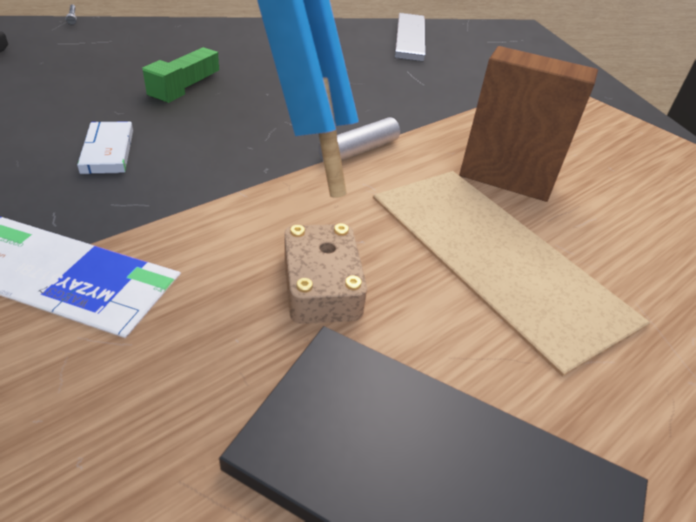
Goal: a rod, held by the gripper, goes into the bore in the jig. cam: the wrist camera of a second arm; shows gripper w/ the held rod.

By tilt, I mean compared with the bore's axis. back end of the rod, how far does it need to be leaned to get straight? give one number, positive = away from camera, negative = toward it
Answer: -14°
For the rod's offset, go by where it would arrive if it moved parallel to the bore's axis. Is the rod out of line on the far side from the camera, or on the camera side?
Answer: On the camera side, 2.1 mm.
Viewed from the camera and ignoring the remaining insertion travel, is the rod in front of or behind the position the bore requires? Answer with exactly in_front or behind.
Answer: in_front
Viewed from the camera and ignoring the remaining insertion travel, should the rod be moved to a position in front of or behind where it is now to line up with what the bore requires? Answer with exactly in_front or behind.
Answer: behind
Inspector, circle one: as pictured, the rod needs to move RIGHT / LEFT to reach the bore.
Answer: Left
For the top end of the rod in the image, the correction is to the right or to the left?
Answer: right
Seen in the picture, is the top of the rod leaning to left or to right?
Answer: left
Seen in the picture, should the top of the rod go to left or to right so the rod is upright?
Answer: right
